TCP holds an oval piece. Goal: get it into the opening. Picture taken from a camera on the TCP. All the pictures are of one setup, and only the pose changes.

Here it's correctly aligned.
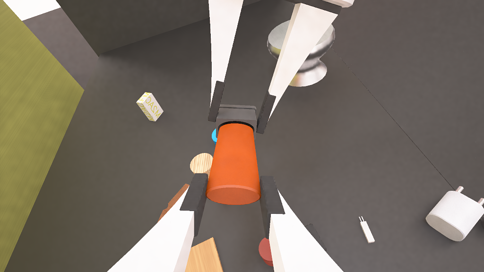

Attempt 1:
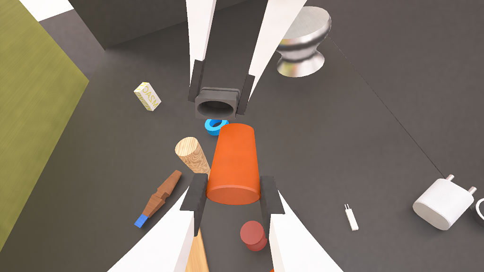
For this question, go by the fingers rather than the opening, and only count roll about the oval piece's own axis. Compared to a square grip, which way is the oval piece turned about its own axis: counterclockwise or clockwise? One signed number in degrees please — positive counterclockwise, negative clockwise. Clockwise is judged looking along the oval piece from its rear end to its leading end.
0.0
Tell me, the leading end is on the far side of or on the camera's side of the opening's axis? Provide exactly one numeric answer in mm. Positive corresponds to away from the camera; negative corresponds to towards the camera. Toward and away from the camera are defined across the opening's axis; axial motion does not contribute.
+9.7
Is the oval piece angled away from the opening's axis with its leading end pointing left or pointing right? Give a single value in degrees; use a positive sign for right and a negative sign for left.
-2.1
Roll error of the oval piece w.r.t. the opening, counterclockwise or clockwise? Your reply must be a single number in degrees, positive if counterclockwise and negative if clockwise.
0.0
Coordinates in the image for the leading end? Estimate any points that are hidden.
(237, 129)
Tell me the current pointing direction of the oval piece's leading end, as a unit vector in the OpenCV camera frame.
[0.00, -0.38, 0.92]

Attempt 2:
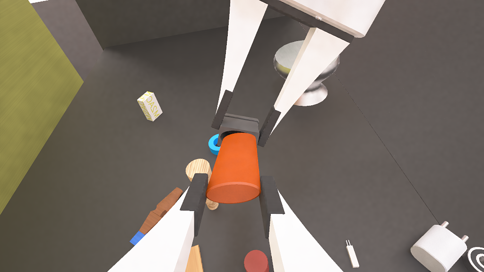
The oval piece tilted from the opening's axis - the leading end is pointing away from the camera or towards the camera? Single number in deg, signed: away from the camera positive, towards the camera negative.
+3.5
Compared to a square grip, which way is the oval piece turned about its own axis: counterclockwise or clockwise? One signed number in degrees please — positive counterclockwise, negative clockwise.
+7.9
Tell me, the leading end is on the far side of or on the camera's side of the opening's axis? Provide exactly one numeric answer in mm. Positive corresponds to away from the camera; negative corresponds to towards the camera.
-0.4
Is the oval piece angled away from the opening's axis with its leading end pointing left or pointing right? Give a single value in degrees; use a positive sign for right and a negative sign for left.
+1.2
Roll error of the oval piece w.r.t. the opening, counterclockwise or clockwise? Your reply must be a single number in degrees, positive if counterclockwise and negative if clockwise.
+15.4
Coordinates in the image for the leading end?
(239, 139)
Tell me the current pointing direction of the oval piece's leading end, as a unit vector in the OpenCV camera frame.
[0.02, -0.28, 0.96]

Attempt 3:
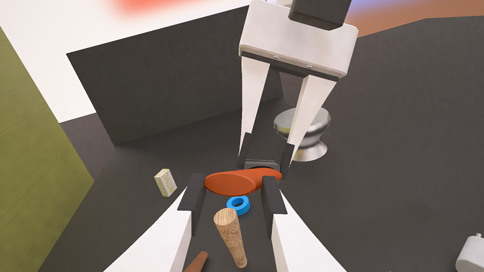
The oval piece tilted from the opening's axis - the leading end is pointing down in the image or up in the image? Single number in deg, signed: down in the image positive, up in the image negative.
+4.6
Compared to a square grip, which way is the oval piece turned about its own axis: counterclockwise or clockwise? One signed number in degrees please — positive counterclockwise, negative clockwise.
-0.7
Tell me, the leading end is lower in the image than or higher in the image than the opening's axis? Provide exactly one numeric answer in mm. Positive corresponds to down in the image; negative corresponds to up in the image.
-2.6
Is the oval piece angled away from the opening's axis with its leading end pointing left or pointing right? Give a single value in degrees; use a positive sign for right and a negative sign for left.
+18.5
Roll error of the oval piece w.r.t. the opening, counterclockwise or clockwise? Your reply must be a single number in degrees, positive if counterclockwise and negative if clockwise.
0.0
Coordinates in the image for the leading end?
(265, 175)
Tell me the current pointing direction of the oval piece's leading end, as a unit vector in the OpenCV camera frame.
[0.29, 0.10, 0.95]

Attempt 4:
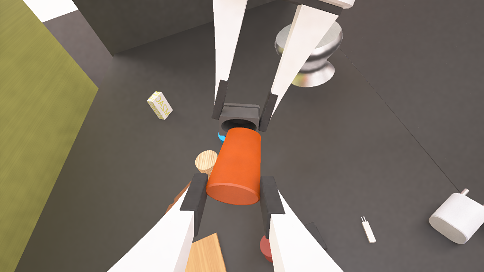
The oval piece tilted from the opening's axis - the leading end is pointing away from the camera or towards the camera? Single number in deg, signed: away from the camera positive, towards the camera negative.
+2.4
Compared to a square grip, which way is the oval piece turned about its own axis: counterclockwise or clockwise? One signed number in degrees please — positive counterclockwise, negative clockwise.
-5.9
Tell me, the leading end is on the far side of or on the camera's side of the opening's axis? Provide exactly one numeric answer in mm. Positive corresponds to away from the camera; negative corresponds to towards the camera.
+3.2
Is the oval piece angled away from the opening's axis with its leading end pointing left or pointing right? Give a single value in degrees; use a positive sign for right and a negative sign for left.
+2.2
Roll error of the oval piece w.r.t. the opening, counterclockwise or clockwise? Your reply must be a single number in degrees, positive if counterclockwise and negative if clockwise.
-5.8
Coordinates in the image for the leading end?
(244, 134)
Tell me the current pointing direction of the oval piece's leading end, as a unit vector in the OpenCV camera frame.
[0.07, -0.33, 0.94]

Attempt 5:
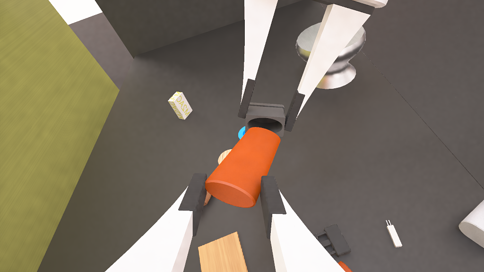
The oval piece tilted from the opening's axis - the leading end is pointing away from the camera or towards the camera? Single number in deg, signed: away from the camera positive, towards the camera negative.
+1.9
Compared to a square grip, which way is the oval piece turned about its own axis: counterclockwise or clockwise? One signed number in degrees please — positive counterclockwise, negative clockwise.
-11.5
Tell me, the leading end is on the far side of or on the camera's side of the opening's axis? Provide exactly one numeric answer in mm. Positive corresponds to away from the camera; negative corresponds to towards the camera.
+3.9
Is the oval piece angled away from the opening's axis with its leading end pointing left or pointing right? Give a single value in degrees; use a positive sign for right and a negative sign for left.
+10.7
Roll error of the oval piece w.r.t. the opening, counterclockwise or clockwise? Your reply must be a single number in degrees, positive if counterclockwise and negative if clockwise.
-11.2
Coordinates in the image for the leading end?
(264, 135)
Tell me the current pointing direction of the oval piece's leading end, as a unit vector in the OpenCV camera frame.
[0.27, -0.33, 0.90]
